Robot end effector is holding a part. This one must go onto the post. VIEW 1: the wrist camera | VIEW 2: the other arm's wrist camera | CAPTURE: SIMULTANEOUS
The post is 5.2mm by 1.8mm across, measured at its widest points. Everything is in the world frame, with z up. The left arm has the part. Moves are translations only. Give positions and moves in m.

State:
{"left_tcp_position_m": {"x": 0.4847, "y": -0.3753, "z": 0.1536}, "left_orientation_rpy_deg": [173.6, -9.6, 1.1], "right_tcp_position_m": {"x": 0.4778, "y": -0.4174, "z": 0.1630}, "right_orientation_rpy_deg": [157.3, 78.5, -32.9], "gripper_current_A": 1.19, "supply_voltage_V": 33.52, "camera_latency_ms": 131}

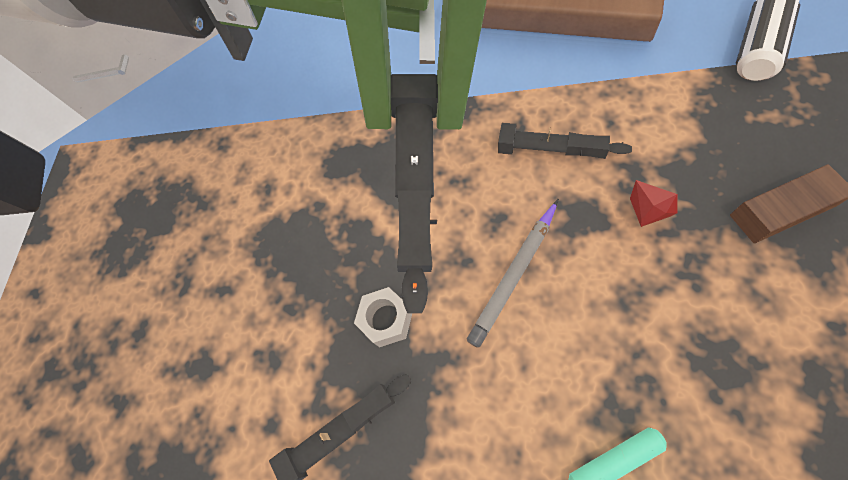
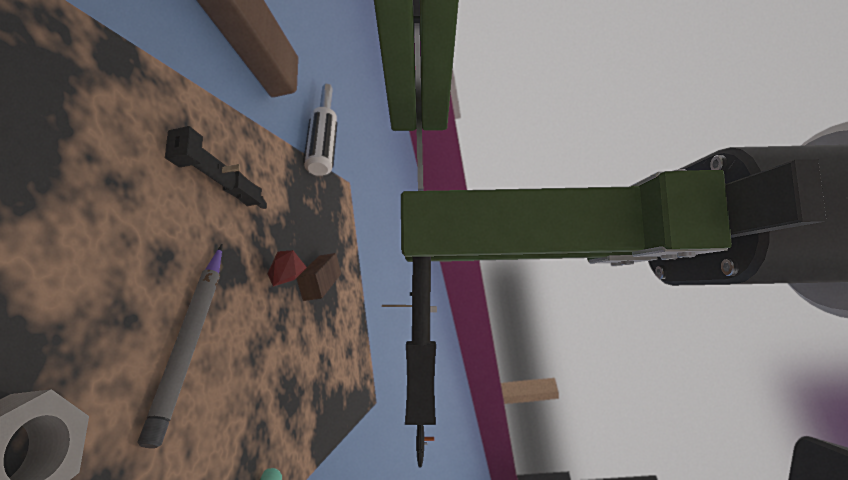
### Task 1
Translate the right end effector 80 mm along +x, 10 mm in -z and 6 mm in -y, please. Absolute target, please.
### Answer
{"x": 0.5578, "y": -0.4234, "z": 0.1530}
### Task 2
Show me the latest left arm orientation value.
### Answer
[173.6, -9.6, 1.1]
